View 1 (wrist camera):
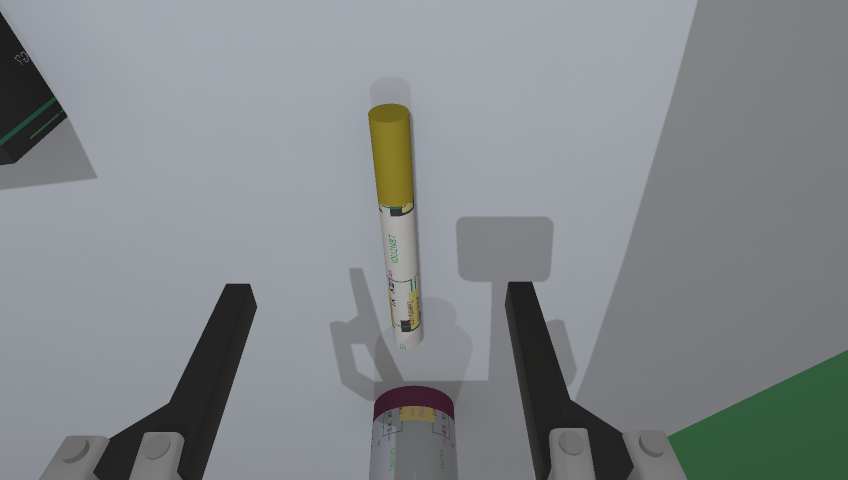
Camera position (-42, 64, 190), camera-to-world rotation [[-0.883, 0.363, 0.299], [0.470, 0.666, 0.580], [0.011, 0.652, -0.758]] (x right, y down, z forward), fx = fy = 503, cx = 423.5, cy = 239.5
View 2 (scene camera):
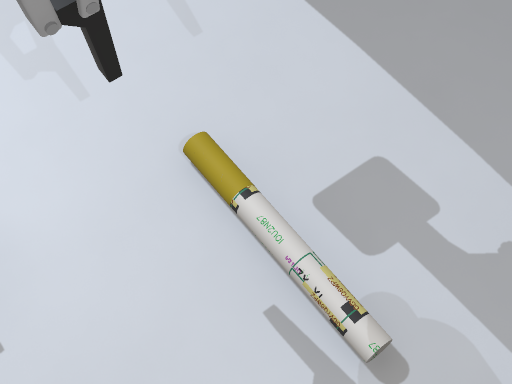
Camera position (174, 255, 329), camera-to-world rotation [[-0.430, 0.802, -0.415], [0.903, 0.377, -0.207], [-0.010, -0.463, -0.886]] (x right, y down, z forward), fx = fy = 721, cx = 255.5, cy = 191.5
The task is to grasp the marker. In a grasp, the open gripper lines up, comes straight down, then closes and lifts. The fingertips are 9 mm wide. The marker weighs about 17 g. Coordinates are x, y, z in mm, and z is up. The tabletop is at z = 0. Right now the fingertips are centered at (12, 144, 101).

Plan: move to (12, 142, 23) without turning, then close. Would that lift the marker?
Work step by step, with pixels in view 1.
Open fingertips: (303, 138) and (477, 137)
Their height above the table: 23 mm
Way in: clear.
Between the pads: nothing. They close 6 mm short of it.
Answer: No
